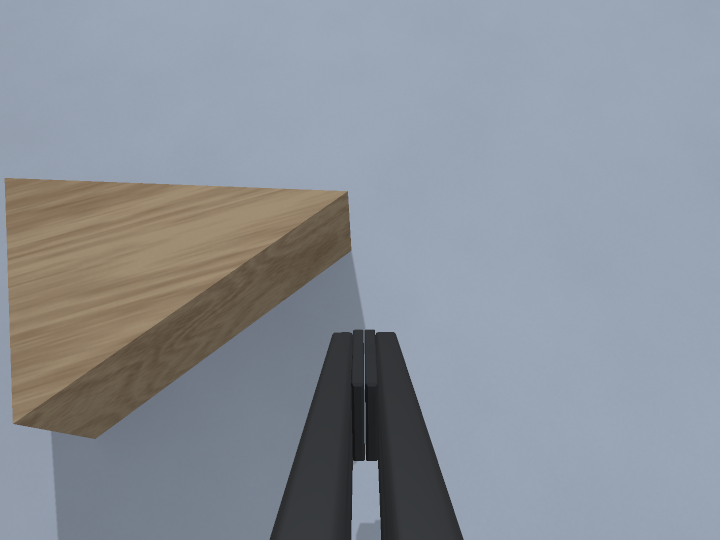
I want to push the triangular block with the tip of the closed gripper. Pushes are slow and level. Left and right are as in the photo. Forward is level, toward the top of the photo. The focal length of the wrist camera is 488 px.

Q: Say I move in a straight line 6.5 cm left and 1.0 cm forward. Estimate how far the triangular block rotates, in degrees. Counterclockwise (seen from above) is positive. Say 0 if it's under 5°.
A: -26
